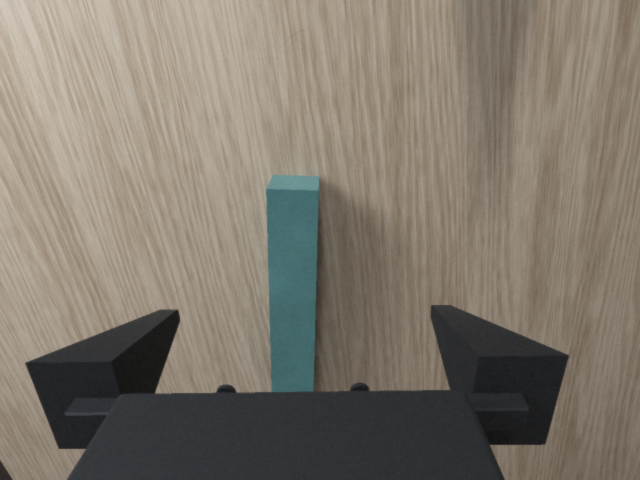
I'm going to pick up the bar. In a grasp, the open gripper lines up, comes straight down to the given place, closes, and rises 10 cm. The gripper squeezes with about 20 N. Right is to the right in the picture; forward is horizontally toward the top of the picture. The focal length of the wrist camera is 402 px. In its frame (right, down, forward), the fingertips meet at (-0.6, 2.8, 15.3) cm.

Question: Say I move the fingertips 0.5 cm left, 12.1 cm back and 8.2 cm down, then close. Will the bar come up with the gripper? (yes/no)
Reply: yes

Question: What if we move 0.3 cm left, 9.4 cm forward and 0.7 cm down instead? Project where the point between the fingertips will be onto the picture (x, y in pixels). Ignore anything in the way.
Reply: (291, 38)

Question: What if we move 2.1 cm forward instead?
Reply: (303, 262)
